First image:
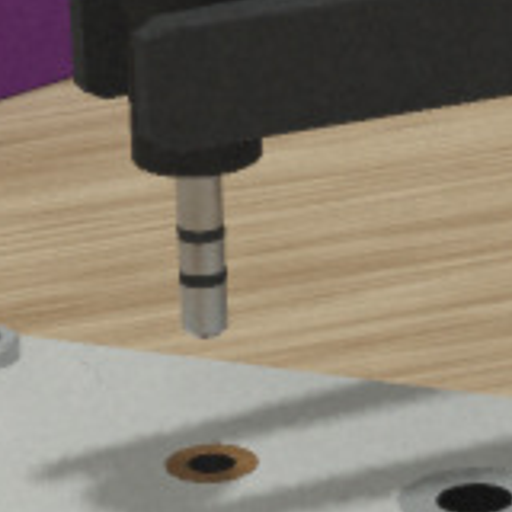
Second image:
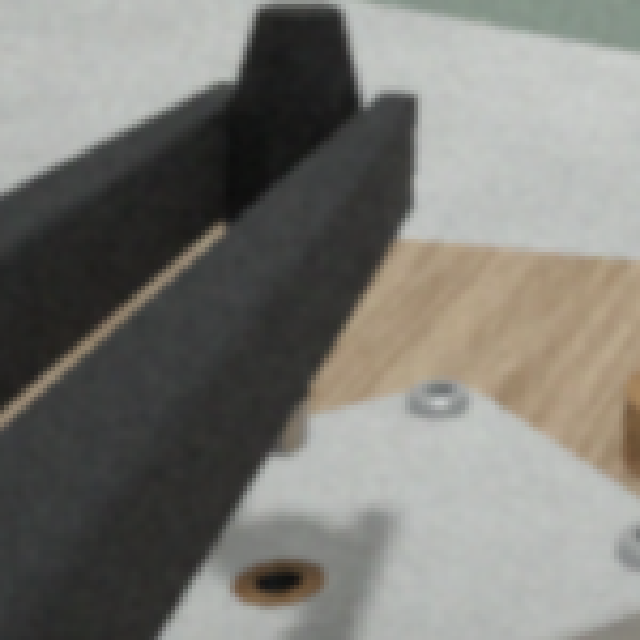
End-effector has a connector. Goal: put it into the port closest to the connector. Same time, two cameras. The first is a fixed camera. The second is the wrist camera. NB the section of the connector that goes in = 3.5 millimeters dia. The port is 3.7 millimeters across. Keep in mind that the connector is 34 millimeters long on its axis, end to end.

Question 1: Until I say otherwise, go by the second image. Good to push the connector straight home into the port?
Yes. It's lined up and straight, so slide it straight in.
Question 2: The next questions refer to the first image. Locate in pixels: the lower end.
(205, 332)
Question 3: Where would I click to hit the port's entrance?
(211, 463)
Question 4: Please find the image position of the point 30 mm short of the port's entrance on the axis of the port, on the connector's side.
(194, 85)
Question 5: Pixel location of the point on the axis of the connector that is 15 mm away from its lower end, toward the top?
(196, 141)
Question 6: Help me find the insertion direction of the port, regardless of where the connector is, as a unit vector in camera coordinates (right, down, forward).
[0.07, 0.90, 0.43]
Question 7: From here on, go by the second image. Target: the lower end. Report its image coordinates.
(284, 449)
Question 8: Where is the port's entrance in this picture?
(279, 582)
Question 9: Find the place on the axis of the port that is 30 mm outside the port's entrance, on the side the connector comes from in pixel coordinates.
(293, 202)
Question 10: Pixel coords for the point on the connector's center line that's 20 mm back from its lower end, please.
(293, 194)
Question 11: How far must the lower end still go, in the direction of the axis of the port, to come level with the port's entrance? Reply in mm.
10.7 mm
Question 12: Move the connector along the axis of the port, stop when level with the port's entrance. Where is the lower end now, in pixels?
(279, 582)
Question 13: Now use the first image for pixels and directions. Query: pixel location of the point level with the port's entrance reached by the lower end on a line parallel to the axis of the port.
(211, 463)
